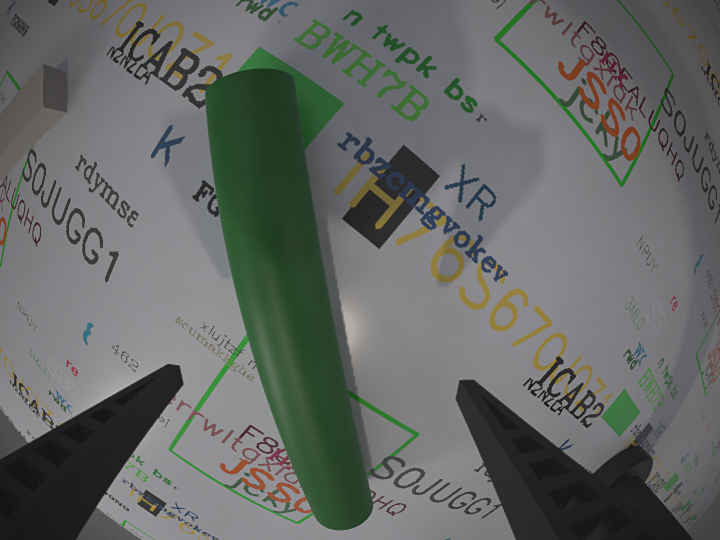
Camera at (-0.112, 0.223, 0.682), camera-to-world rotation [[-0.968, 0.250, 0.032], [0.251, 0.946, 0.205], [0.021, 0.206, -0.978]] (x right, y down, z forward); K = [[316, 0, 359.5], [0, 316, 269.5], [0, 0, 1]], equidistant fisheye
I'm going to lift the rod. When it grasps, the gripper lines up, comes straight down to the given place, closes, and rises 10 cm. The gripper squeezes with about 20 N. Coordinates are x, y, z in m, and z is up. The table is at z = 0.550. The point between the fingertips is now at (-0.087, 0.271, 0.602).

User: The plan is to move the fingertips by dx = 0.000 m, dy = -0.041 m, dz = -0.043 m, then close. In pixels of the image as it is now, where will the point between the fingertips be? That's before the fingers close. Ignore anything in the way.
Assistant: (296, 238)

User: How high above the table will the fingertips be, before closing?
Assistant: 0.009 m

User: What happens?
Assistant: It's held firmly, and lifts cleanly.
